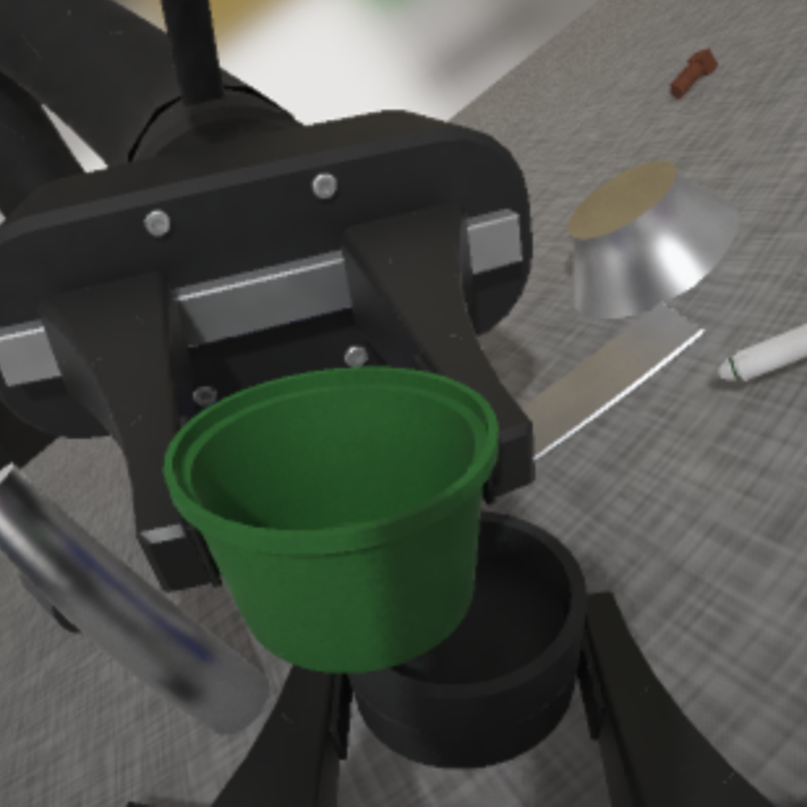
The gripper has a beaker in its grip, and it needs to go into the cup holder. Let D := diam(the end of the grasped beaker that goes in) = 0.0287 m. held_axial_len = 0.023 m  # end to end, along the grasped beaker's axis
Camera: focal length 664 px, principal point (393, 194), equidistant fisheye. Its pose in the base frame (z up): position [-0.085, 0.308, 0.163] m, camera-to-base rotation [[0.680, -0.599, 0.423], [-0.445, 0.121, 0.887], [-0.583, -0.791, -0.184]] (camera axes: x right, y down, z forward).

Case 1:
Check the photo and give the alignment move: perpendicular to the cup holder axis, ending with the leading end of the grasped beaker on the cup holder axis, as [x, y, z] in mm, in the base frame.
[12.4, -1.3, -6.0]

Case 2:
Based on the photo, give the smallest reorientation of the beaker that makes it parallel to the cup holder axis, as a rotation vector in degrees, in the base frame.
[5, -3, -4]

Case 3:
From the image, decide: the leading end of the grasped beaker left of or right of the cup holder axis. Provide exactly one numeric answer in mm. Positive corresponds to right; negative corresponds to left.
-13.0

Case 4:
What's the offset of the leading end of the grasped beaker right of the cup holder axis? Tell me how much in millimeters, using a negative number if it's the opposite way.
-13.0

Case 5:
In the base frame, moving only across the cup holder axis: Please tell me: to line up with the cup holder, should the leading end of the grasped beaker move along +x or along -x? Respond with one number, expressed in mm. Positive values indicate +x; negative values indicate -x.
12.4

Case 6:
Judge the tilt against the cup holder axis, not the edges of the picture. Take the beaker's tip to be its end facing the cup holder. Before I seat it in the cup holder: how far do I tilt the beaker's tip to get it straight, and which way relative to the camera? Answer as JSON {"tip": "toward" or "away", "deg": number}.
{"tip": "away", "deg": 7.2}

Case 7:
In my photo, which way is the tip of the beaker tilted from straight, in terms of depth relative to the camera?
Toward the camera

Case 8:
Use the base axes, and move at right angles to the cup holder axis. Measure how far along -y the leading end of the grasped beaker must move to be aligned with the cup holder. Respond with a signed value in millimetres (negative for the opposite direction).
1.3

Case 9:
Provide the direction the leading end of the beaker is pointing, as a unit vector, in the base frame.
[-0.45, 0.21, -0.87]

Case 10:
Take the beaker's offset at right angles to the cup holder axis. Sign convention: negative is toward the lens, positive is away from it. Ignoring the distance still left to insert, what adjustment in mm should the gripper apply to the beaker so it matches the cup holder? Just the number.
4.7

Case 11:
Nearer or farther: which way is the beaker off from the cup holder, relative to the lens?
Nearer

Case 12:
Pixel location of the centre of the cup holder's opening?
(458, 594)

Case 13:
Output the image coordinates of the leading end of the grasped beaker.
(356, 588)

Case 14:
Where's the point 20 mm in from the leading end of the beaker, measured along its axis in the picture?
(332, 457)

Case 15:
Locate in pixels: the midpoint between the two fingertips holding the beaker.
(351, 520)

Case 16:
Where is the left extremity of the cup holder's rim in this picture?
(347, 608)

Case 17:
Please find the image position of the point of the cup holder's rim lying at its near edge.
(478, 682)

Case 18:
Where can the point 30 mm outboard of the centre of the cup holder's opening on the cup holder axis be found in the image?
(446, 427)

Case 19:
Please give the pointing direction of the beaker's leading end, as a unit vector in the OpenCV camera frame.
[0.11, 0.98, 0.15]

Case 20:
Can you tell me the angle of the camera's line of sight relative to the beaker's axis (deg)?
47.9°

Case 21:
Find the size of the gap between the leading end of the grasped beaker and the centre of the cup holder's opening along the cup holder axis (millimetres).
9.6 mm

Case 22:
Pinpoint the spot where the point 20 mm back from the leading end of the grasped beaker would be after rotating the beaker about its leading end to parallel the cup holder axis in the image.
(332, 470)

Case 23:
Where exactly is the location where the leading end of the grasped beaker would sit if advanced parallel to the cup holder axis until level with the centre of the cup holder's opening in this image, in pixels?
(366, 632)

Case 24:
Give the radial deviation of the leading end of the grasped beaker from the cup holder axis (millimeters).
13.8 mm
